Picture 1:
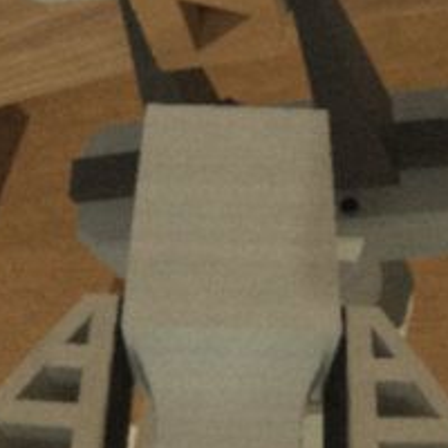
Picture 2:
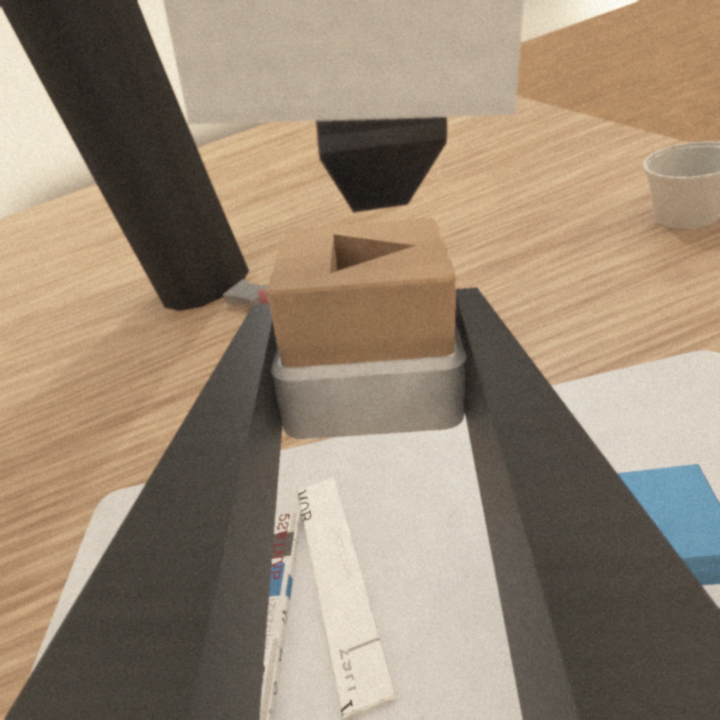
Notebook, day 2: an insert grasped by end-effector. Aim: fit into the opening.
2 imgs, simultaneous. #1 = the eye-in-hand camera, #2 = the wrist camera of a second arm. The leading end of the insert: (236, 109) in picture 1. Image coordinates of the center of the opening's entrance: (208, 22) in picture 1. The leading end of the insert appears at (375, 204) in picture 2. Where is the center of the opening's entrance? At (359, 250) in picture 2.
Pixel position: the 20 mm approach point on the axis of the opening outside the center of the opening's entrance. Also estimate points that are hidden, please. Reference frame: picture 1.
(202, 109)
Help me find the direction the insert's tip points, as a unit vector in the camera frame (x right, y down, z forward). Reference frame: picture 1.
[0.03, -0.86, 0.51]
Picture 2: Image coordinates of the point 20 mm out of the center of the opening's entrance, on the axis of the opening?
(345, 91)
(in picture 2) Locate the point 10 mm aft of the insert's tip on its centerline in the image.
(371, 105)
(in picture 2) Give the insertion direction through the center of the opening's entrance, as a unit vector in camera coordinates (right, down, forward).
[0.08, 0.83, 0.56]
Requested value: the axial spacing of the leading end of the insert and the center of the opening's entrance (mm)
10.2
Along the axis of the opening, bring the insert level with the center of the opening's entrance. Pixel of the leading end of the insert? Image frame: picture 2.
(381, 287)
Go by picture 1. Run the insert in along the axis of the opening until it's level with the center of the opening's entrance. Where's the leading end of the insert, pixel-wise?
(238, 67)
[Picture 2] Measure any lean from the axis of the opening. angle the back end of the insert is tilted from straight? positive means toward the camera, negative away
-3°
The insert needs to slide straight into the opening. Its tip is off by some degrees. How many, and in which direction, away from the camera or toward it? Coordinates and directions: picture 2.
3 degrees, toward the camera.
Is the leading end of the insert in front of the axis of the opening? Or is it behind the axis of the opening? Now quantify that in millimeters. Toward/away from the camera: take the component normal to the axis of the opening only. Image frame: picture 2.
12.0 mm in front
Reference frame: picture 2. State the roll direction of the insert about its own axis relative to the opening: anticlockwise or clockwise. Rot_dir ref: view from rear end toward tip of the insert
clockwise
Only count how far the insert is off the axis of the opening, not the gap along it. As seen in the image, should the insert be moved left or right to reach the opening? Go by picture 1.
Left
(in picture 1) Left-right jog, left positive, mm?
5.6 mm
